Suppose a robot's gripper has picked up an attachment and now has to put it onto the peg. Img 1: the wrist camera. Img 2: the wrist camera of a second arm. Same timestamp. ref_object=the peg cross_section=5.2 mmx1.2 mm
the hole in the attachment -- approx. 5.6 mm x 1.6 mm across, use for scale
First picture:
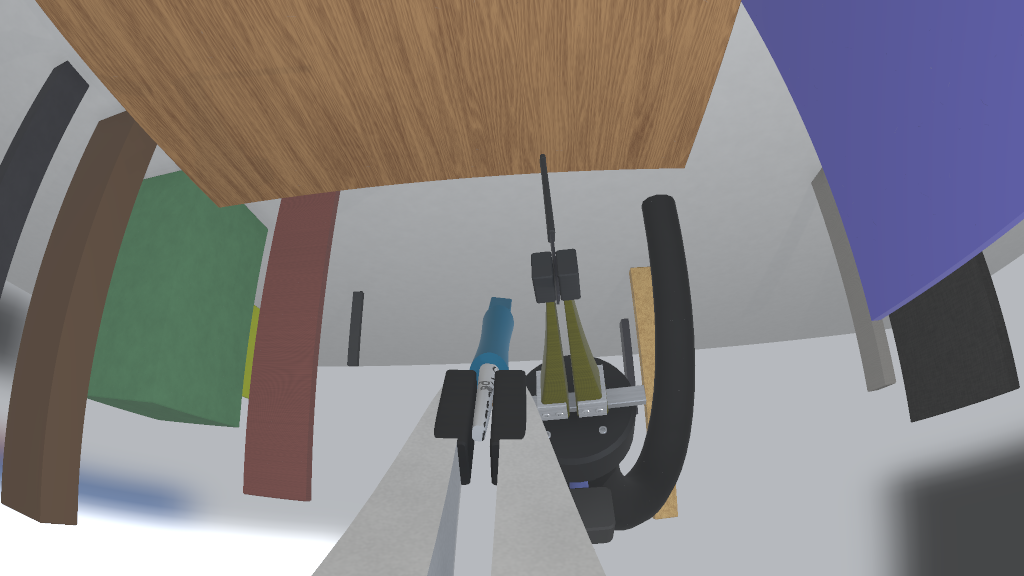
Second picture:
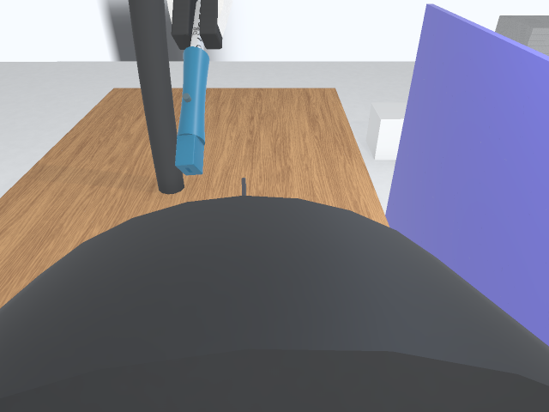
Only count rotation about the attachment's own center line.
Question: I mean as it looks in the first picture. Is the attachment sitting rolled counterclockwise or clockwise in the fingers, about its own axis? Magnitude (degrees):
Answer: clockwise, 6 degrees
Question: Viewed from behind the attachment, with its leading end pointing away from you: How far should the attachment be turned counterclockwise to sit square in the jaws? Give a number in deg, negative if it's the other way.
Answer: 6
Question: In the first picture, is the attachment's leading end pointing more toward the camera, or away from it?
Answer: away
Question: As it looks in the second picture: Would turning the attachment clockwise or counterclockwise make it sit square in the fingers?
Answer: clockwise
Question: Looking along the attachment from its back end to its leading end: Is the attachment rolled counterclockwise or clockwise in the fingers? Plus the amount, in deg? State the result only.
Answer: clockwise, 6 degrees
